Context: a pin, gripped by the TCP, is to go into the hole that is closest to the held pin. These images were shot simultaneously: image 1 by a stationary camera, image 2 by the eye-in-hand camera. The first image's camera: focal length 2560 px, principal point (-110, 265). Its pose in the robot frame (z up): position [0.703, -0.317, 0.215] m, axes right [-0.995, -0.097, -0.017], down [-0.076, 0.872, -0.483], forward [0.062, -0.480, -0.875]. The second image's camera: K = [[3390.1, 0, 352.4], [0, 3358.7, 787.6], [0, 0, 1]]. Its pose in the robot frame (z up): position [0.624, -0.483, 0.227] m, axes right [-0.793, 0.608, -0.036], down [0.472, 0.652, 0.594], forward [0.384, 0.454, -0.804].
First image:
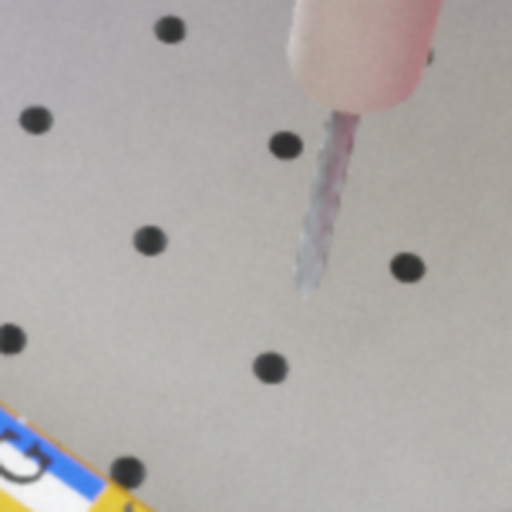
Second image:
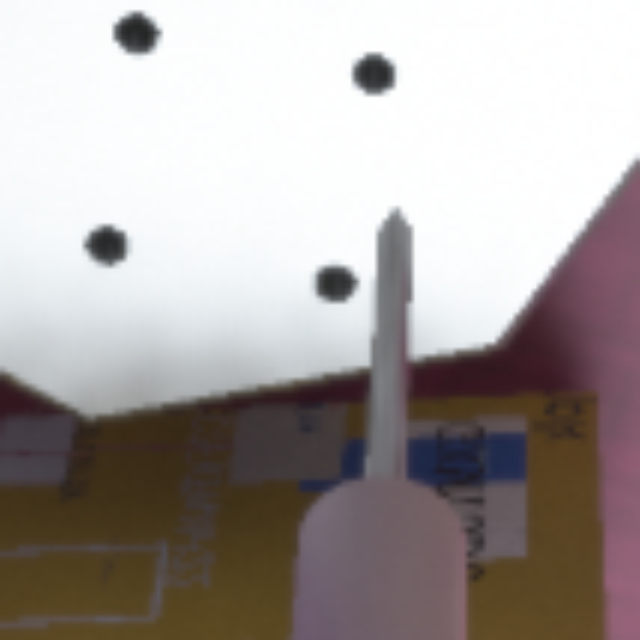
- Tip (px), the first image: (303, 297)
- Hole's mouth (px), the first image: (270, 368)
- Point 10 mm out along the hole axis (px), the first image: (284, 311)
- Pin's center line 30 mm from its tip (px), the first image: (347, 99)
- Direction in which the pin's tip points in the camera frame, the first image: [0.05, 0.45, 0.89]
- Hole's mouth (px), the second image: (374, 74)
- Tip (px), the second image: (396, 206)
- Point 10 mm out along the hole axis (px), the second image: (369, 142)
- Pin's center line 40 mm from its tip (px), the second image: (380, 594)
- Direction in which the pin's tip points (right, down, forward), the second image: [0.03, -0.63, 0.77]
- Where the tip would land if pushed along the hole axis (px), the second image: (403, 92)
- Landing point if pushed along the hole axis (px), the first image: (279, 391)
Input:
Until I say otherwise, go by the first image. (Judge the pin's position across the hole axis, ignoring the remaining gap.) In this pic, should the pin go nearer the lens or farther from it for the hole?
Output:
Farther
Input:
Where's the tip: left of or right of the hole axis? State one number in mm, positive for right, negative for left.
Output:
+1.1
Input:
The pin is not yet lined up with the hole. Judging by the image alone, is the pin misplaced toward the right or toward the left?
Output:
Toward the right
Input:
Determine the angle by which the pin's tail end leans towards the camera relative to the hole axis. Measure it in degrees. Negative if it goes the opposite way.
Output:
+3
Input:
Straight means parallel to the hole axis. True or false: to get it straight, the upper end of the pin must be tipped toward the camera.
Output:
False
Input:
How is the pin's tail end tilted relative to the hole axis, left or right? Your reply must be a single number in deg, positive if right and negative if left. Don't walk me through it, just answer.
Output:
-1
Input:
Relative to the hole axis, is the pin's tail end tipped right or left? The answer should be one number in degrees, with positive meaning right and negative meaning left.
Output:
-1
